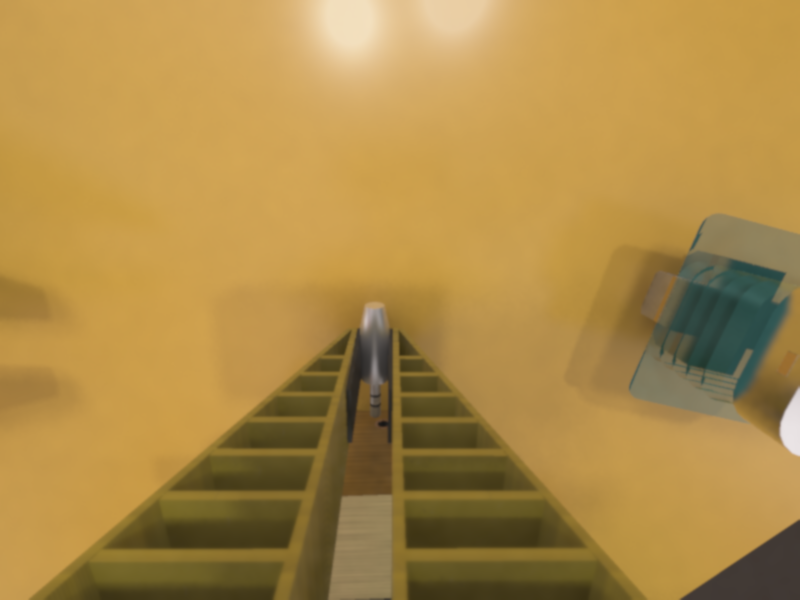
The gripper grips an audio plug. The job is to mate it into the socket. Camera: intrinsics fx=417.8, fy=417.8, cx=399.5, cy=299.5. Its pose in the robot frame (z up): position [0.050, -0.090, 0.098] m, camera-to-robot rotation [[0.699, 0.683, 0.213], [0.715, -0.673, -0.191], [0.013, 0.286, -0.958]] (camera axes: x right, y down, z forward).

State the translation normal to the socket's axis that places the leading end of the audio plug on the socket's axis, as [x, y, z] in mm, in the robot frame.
[1.7, 1.9, 1.8]
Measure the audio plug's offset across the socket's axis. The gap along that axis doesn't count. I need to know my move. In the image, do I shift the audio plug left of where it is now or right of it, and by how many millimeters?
Right of it, 2.4 mm
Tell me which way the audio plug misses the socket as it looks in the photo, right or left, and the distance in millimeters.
Left, 2.4 millimeters
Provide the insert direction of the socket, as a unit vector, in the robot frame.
[0.73, -0.68, 0.00]
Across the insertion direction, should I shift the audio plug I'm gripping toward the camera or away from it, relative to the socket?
I should shift it toward the camera.
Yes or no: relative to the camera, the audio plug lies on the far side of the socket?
Yes
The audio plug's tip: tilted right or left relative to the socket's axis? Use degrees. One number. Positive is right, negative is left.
-2
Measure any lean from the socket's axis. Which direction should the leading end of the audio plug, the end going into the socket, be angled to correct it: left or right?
right
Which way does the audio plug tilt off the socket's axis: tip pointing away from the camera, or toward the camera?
Away
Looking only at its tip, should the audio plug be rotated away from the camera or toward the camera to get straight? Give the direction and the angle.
Toward the camera, 3°
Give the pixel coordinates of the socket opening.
[383, 423]
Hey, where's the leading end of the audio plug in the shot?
[375, 415]
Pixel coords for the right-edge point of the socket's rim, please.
[389, 423]
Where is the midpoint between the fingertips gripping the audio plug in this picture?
[375, 349]
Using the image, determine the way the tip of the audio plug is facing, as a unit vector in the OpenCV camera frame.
[-0.01, 0.94, 0.33]
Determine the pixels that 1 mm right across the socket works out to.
3.1
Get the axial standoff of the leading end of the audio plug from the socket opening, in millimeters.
2.0 mm
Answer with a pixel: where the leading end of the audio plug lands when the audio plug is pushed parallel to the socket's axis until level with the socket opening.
[375, 421]
